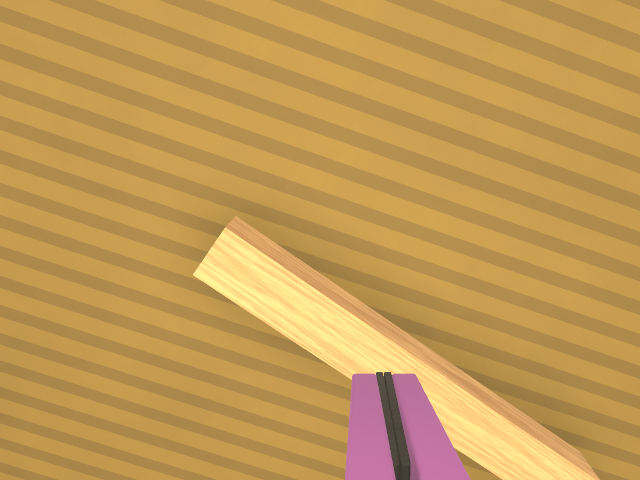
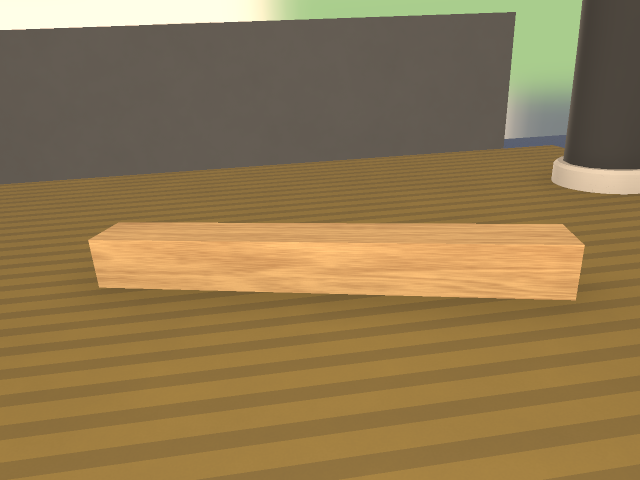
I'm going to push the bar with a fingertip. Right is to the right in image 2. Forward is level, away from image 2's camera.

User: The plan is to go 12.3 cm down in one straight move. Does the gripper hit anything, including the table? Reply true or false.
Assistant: false
